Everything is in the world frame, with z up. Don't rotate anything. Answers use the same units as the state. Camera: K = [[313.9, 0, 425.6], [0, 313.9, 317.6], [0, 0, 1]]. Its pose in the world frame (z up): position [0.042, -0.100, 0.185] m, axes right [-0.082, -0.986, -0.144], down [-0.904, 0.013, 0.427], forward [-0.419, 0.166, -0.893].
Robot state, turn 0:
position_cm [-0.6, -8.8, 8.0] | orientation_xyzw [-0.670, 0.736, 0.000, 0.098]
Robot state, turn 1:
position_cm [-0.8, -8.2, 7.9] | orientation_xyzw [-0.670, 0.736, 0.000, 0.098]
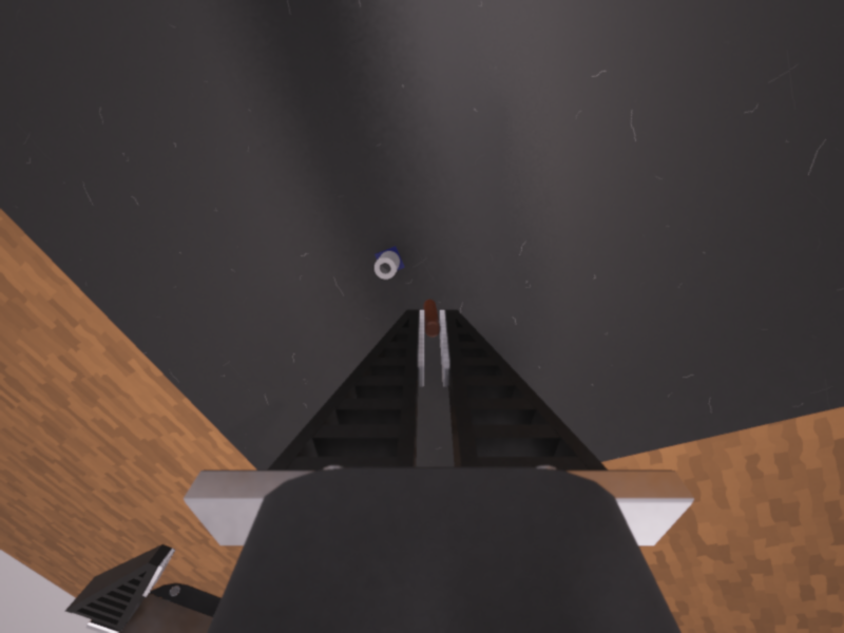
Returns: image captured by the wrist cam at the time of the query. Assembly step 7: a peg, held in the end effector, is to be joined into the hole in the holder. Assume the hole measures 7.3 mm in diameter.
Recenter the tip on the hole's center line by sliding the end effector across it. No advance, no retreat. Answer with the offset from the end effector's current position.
[0.7, 2.9, 0.3]
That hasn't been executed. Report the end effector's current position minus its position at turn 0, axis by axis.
[-0.2, 0.6, -0.1]
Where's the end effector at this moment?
[-0.8, -8.2, 7.9]
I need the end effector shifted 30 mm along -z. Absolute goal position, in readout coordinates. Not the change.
[-0.8, -8.2, 4.9]
